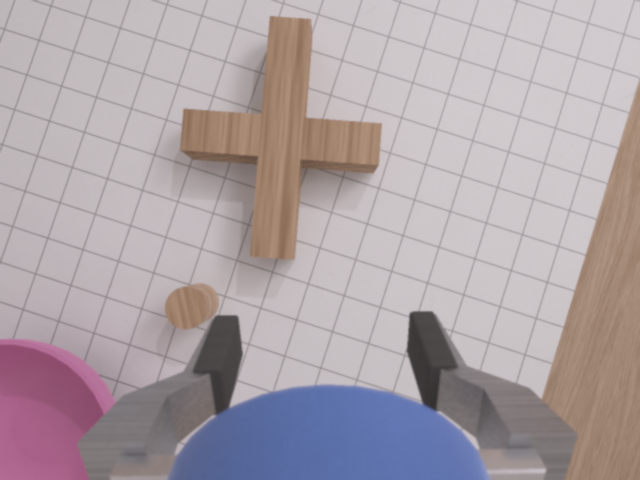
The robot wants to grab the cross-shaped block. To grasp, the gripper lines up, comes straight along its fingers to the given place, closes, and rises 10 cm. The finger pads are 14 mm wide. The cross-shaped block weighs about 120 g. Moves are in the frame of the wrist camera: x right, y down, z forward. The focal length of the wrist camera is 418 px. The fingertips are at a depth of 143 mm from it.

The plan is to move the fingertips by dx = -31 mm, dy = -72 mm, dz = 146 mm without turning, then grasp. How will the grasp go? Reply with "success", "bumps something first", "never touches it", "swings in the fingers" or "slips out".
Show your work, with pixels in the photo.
Open fingertips: (236, 182) and (318, 181)
Their height above the table: 14 mm
Way in: clear.
The fingers overlap it by 19 mm from their tips.
Width at the pads: 29 mm
Once gripped, the pads press on it head-on.
Weight: about 120 g
Center of mass: (282, 142)
The pads can hold that.
Answer: success
